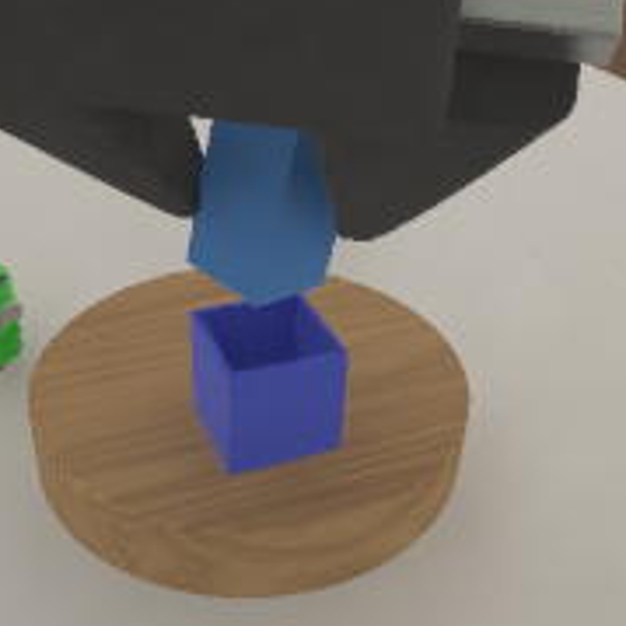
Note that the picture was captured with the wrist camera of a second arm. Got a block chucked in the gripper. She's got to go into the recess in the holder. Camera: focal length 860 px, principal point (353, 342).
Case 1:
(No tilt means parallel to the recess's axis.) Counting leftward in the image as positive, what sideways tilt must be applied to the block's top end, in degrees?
11°
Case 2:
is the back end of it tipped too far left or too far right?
right
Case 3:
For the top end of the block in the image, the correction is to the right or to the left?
left
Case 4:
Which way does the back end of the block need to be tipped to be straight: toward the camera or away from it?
The back end needs to be tipped toward the camera.
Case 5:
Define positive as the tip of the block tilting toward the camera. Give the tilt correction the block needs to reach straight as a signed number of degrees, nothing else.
-4
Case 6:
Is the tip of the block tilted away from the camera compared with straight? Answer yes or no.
no
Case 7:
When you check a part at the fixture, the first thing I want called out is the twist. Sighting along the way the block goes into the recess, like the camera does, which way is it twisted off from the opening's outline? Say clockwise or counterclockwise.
counterclockwise
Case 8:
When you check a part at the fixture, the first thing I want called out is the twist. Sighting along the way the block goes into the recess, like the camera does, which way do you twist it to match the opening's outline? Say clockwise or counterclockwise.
clockwise
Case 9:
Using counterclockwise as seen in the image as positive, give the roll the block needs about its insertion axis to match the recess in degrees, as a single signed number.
-26
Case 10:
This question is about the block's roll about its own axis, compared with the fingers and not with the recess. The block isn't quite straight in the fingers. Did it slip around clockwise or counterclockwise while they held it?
It slipped around clockwise, 30 degrees.
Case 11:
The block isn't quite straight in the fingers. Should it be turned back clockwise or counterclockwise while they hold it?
It should be turned back counterclockwise, 30 degrees.
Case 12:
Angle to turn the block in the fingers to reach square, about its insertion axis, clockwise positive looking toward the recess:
-30°
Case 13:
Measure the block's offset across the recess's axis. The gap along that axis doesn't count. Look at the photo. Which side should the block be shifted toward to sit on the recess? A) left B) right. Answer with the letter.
B
